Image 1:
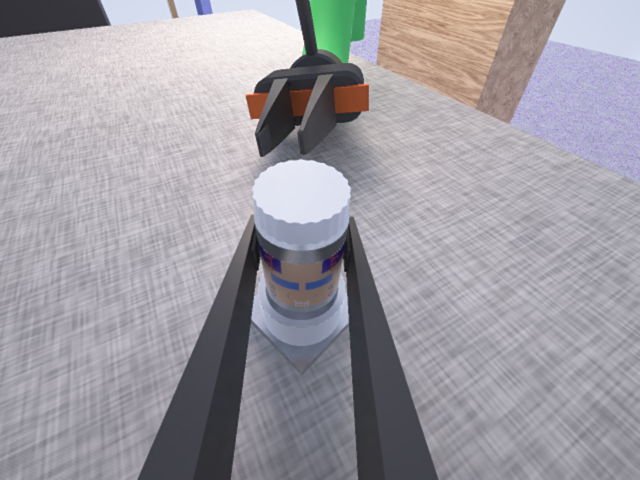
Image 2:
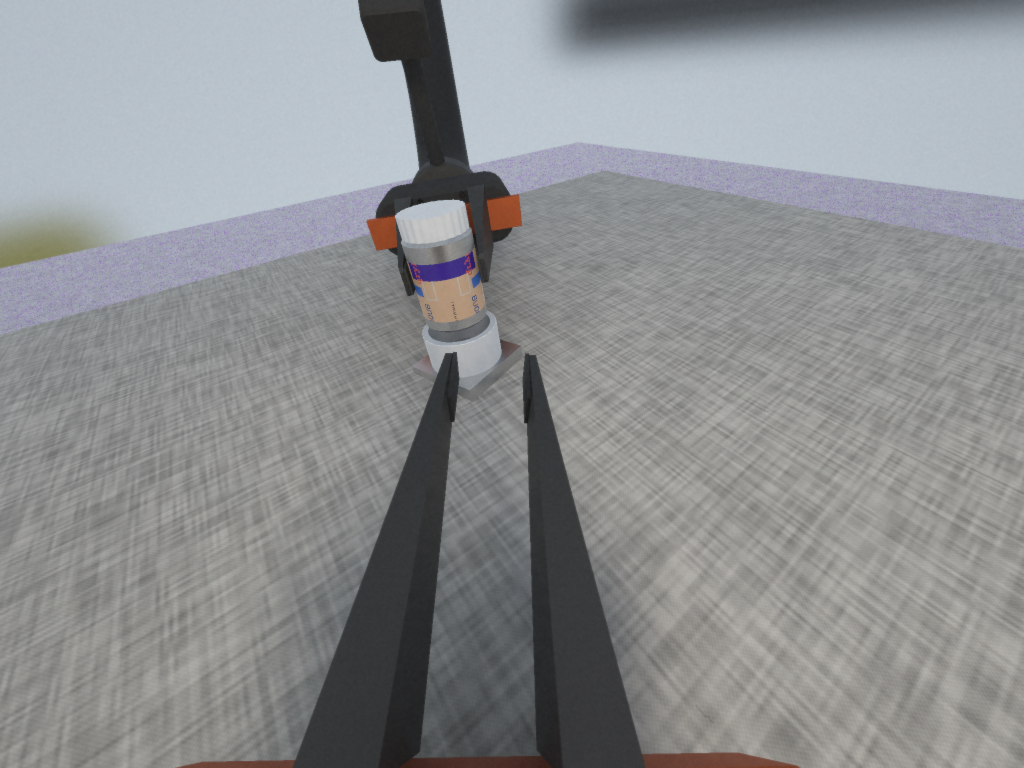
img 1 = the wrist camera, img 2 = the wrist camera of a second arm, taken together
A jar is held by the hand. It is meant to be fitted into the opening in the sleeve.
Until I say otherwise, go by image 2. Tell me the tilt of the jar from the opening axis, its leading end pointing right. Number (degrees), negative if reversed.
0
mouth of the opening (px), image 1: (302, 286)
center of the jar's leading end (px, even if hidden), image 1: (302, 281)
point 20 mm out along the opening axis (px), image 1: (301, 266)
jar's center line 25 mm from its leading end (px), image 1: (302, 253)
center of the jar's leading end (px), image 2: (456, 317)
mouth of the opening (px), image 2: (459, 325)
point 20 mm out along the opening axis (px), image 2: (452, 297)
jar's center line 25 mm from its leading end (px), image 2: (448, 281)
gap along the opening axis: 6 mm
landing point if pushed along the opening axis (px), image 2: (458, 325)
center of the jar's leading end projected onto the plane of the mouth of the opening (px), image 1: (302, 286)
